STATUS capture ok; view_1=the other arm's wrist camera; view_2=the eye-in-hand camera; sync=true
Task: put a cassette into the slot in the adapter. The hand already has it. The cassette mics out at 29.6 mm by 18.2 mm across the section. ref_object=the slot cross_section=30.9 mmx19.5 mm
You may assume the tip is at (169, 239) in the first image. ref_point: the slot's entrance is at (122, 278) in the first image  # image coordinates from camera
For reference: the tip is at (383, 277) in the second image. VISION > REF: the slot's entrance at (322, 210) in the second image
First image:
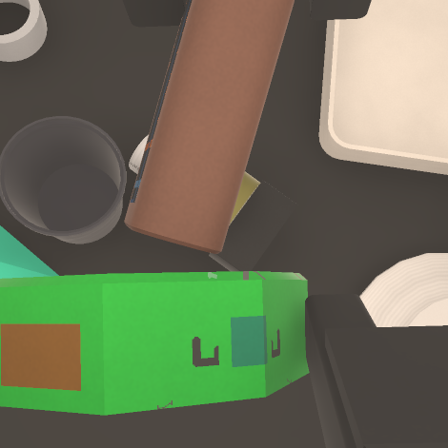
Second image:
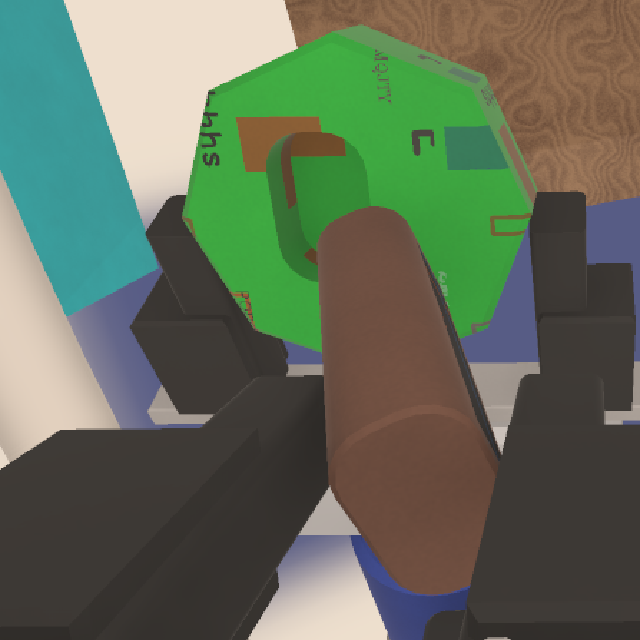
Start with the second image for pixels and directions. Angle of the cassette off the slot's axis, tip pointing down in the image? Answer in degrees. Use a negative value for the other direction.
-4
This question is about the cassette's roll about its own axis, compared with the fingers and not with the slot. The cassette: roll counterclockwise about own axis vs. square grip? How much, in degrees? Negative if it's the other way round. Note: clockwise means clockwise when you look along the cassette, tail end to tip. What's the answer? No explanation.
18
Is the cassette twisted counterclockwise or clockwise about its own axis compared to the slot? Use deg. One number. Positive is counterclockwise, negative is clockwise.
19
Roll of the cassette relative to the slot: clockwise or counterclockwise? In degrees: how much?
Counterclockwise, 19 degrees
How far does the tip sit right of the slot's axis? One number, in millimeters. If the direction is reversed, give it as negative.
12.8
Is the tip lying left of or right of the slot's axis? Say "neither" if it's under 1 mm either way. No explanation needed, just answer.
Right
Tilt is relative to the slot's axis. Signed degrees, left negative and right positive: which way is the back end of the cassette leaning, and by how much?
+18°
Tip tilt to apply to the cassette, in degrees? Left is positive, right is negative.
-18°
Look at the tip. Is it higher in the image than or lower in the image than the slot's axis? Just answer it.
Lower
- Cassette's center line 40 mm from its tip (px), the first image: (223, 48)
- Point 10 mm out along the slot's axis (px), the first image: (121, 234)
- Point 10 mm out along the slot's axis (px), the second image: (305, 225)
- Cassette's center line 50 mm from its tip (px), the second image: (414, 420)
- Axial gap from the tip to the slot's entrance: 7.5 mm
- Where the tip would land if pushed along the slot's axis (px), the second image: (392, 263)
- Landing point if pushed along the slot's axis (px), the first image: (170, 275)
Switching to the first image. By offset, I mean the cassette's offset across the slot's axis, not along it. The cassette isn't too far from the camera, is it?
No, it isn't.
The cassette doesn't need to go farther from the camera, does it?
Yes, it does.
